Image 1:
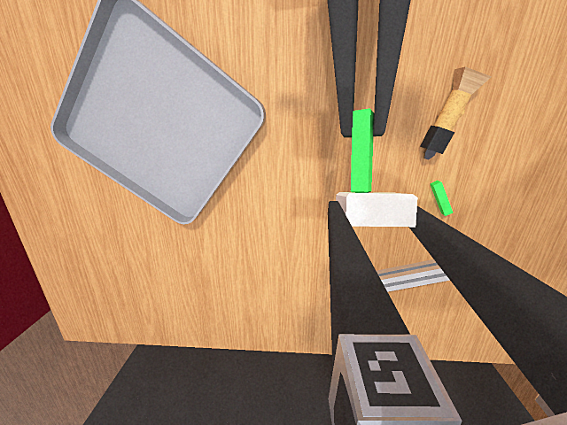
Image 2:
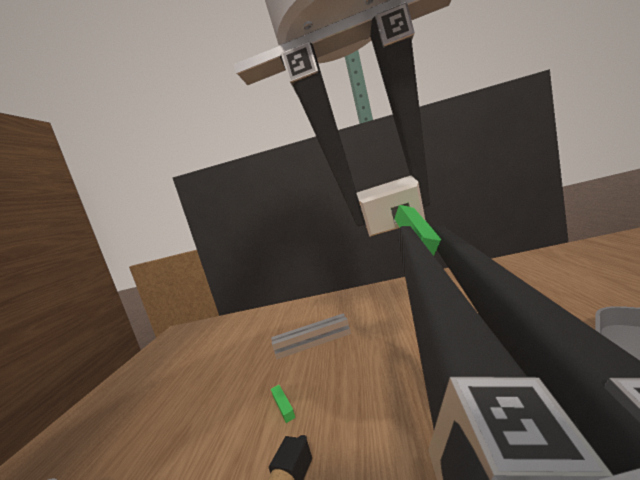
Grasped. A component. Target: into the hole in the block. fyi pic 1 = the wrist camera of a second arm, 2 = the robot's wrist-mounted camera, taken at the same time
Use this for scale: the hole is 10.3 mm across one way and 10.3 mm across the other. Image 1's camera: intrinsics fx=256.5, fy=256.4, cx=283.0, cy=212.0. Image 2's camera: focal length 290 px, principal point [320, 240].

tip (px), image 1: [361, 192]
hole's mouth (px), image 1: [363, 192]
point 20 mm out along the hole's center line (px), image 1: [365, 155]
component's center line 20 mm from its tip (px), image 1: [362, 154]
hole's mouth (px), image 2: [401, 213]
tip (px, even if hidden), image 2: [403, 213]
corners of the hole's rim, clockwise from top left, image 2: [390, 208], [408, 202], [411, 218], [394, 223]
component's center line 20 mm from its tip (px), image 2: [414, 227]
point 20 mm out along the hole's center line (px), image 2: [410, 227]
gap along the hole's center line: 0.2 mm
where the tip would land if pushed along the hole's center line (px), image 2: [403, 212]
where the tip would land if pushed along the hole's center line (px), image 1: [361, 192]
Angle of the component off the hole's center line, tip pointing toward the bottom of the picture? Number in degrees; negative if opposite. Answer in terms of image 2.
0.3
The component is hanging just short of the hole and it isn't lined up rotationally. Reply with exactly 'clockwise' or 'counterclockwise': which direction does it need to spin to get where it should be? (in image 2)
counterclockwise
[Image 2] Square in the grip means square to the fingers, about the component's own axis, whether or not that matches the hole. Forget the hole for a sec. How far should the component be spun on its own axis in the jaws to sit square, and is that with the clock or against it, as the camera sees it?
11.5 degrees against the clock
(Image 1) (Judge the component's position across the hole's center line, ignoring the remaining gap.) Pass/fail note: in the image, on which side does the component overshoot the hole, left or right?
Left
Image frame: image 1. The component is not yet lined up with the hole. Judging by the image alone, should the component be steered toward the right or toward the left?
Toward the right
